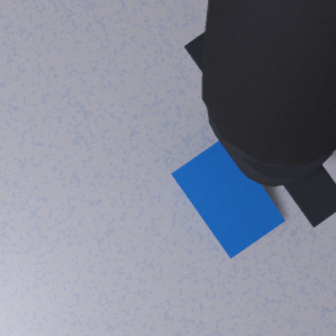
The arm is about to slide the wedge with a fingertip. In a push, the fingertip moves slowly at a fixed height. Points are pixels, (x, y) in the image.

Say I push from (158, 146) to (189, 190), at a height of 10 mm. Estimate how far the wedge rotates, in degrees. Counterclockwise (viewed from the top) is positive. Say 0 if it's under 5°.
28
